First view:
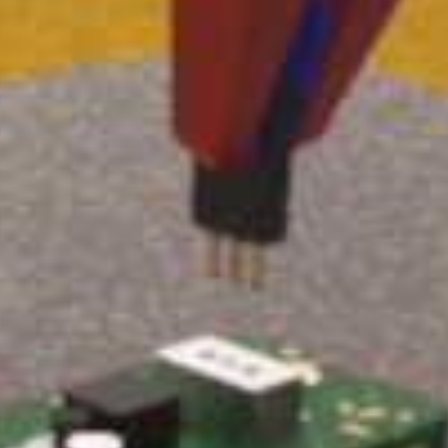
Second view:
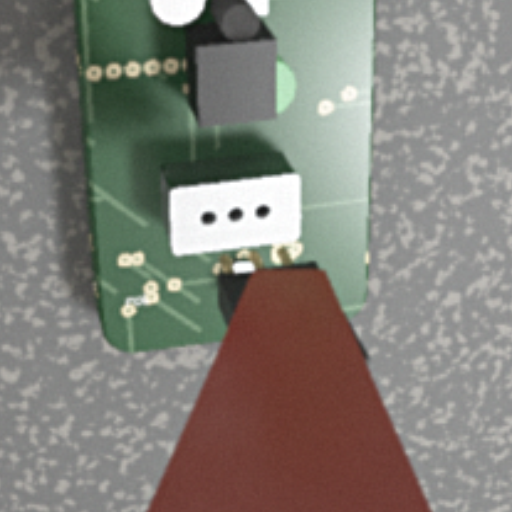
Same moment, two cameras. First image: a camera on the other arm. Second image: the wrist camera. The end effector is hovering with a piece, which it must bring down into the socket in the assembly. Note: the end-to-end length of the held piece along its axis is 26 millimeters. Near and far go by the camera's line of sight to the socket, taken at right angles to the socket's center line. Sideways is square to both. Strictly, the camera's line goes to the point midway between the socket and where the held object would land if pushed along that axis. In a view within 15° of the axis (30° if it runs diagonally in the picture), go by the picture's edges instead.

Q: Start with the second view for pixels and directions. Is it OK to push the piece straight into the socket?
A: Yes. It's lined up and straight, so push it straight in.
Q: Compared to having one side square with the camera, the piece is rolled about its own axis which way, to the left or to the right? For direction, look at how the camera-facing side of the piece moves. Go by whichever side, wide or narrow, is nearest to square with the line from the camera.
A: right
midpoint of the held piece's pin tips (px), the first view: (235,283)
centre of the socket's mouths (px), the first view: (230,362)
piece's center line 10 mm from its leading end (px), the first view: (239,204)
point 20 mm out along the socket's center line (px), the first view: (238,206)
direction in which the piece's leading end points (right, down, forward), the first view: [0.00, 0.94, 0.34]
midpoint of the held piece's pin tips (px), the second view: (253,255)
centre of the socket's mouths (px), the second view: (235,215)
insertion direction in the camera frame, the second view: [-0.26, -0.30, 0.92]
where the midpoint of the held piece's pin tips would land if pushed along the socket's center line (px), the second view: (234,214)
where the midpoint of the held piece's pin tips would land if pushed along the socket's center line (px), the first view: (230,363)
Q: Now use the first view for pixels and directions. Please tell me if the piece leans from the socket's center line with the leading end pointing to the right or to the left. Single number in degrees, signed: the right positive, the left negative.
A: 0
